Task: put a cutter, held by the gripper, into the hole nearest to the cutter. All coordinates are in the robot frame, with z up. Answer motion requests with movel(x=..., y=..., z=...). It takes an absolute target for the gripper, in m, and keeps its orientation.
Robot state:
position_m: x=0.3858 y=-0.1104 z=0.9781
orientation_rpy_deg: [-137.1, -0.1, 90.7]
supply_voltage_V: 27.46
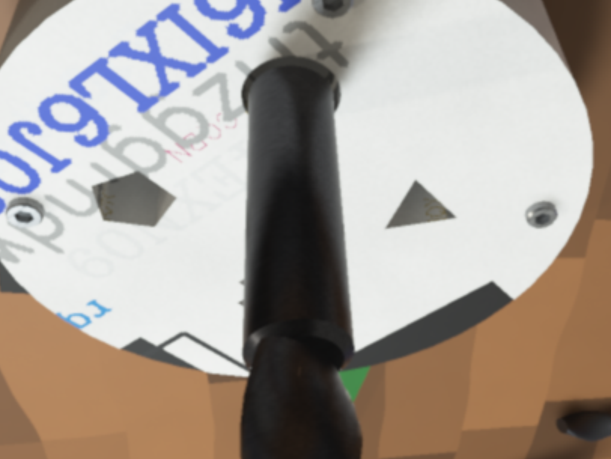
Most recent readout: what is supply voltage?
27.46 V
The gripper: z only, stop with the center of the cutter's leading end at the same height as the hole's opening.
movel(x=0.3858, y=-0.1104, z=0.9779)
